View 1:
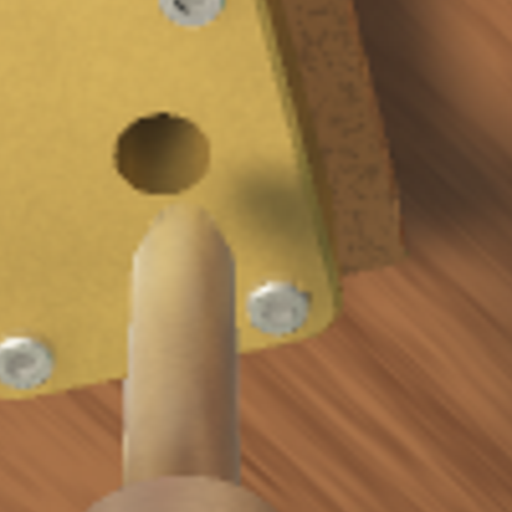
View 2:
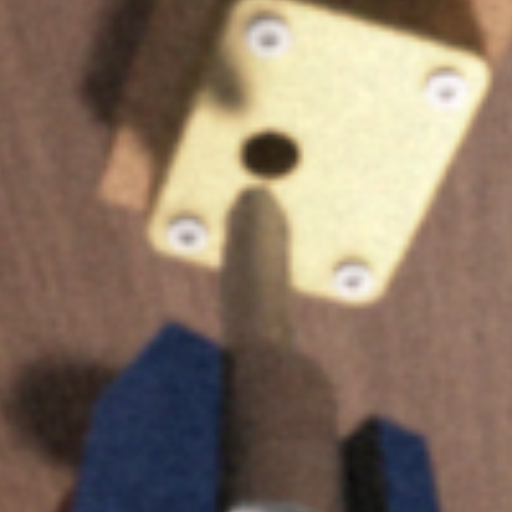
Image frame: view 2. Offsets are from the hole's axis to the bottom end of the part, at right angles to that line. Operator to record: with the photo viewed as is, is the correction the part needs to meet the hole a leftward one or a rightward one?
Rightward
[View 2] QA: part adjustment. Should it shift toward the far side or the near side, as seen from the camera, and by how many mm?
Far side, 0.8 mm
